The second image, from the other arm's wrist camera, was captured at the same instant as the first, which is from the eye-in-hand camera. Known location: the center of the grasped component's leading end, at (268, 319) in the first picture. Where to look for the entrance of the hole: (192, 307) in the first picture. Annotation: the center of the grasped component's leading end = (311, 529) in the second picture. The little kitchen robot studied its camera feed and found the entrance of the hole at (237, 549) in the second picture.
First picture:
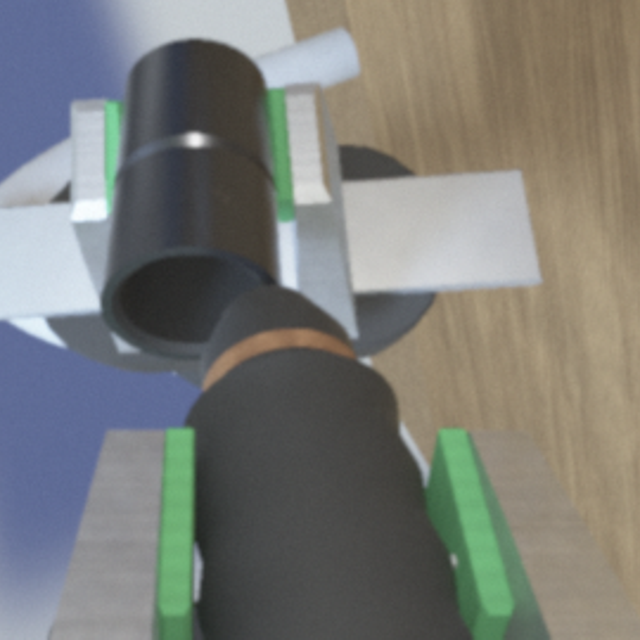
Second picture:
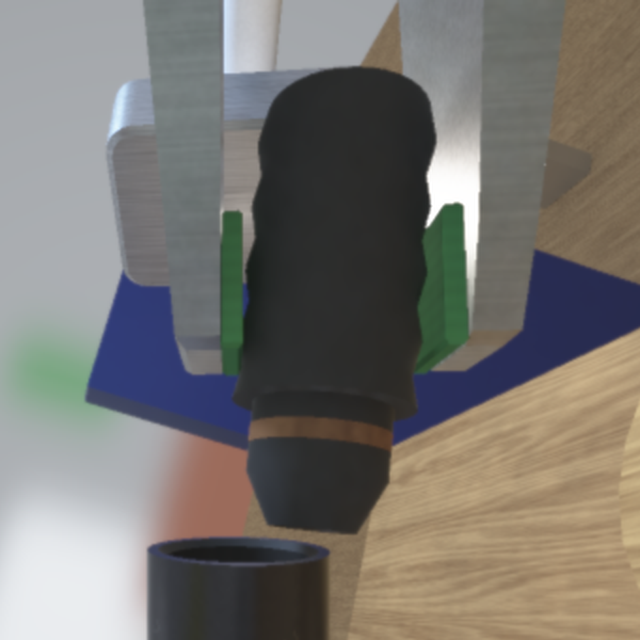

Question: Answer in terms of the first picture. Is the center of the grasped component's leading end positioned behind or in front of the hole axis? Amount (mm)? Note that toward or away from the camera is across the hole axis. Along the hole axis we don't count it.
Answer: 1 mm in front
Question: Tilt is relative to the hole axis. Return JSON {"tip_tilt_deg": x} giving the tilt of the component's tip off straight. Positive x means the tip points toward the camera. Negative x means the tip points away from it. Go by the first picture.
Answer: {"tip_tilt_deg": -9}
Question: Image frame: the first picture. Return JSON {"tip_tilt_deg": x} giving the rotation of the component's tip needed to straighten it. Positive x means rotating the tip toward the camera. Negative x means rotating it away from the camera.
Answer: {"tip_tilt_deg": 9}
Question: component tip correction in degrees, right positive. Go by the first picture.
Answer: 6
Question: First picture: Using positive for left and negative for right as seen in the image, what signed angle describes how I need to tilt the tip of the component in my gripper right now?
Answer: -6°
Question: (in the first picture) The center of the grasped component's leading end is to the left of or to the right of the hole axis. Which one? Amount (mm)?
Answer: 8 mm right
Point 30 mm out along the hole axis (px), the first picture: (186, 608)
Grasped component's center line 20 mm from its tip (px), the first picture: (303, 487)
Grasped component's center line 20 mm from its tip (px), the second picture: (326, 355)
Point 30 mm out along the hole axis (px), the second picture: (237, 277)
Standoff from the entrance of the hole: 2 mm
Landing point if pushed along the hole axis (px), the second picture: (311, 549)
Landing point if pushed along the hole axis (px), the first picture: (267, 302)
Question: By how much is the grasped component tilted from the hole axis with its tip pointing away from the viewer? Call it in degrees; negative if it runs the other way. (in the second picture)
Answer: -9
